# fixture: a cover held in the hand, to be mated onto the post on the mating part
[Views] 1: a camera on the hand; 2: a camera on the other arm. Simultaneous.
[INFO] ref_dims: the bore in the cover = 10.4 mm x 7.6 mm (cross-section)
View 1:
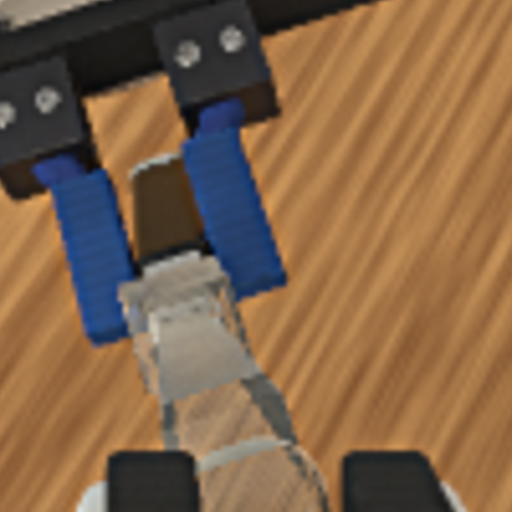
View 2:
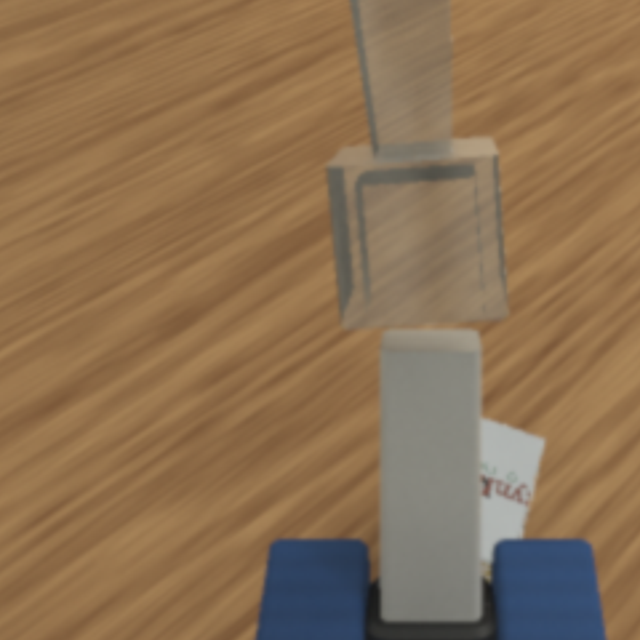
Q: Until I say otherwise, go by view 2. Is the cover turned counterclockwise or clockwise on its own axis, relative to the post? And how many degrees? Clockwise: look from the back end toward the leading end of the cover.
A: Clockwise, 1 deg
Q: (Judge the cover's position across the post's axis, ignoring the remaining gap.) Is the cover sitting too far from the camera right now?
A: No
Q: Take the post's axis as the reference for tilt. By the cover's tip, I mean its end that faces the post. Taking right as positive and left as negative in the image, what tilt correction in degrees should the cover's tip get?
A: -4°
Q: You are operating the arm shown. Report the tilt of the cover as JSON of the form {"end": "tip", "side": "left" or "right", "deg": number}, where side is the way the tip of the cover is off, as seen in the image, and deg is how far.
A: {"end": "tip", "side": "right", "deg": 4}
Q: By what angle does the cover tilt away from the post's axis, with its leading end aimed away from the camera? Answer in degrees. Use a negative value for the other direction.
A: +5
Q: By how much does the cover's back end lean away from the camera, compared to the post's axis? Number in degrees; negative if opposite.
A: -5
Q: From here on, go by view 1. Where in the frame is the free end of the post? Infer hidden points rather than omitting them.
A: (187, 336)
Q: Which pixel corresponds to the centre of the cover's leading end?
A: (178, 310)
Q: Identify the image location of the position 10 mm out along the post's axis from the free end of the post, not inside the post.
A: (190, 364)
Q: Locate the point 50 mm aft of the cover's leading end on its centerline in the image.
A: (223, 428)
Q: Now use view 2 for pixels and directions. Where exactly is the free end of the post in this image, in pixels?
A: (430, 340)
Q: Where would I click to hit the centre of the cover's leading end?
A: (426, 303)
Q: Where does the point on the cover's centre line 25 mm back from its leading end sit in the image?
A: (404, 24)
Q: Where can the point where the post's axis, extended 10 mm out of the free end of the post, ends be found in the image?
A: (430, 238)
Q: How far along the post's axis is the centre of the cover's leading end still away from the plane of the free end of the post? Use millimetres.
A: 5.2 mm
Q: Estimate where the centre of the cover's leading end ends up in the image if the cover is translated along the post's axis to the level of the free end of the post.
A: (426, 359)
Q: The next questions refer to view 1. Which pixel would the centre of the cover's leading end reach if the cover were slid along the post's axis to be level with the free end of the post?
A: (177, 297)
